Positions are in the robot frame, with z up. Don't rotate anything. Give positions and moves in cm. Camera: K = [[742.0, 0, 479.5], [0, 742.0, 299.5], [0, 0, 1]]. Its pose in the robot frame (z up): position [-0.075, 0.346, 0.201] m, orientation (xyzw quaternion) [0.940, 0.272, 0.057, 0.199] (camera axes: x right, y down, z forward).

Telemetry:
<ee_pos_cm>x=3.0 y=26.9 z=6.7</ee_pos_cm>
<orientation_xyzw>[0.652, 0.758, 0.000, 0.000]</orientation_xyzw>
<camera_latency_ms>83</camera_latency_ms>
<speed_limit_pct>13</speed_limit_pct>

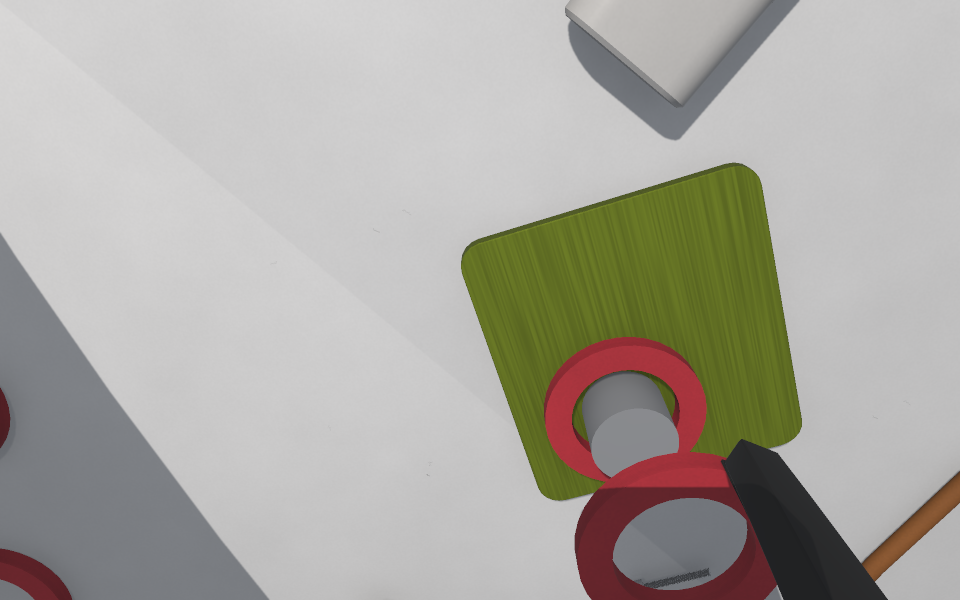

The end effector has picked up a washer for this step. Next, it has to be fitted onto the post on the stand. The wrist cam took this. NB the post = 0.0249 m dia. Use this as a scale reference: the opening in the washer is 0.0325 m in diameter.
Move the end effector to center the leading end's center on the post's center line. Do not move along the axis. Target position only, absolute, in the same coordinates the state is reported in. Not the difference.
x=2.9 y=26.7 z=6.7
